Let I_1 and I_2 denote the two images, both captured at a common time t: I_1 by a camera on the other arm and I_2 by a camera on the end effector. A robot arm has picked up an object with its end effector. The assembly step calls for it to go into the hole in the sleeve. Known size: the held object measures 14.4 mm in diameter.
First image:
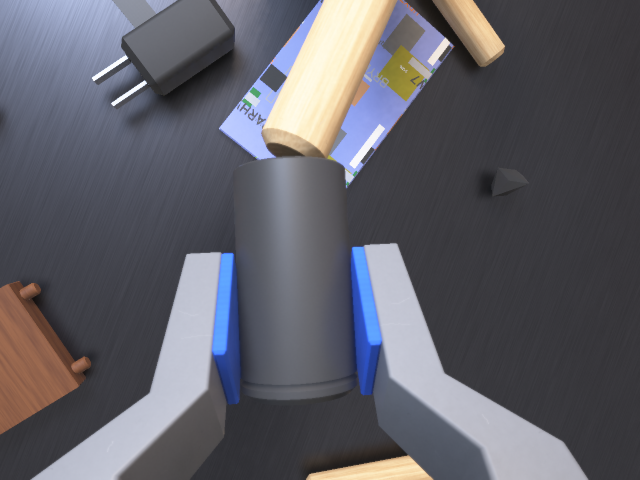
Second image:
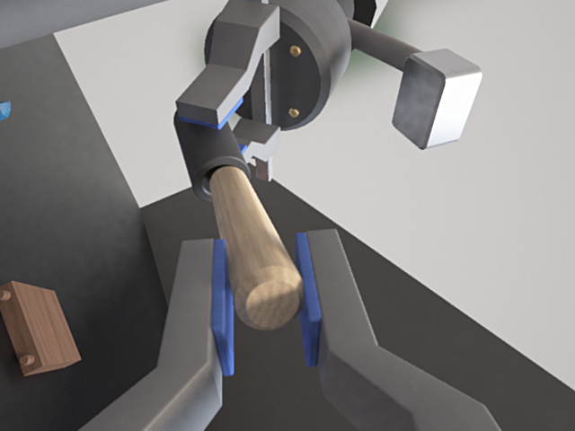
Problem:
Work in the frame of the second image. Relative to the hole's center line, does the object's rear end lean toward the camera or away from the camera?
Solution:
toward

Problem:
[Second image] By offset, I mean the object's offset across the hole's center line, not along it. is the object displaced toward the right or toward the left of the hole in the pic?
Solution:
toward the right

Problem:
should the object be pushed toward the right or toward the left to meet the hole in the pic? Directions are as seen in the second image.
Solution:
toward the left

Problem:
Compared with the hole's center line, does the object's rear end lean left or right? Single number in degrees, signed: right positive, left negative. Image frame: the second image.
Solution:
0
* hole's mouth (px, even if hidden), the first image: (289, 170)
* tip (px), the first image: (289, 156)
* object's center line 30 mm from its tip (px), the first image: (345, 34)
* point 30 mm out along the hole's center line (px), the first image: (282, 31)
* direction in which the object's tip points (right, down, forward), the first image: [-0.39, 0.90, -0.18]
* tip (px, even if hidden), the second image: (228, 183)
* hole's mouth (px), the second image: (221, 180)
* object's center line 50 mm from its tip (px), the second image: (246, 231)
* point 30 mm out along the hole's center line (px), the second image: (242, 237)
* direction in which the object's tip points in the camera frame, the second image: [-0.22, -0.33, 0.92]
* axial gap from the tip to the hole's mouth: 0.002 m
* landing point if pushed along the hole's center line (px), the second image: (226, 179)
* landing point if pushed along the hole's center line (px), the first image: (290, 168)

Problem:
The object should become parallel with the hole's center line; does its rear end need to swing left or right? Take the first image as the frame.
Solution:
left
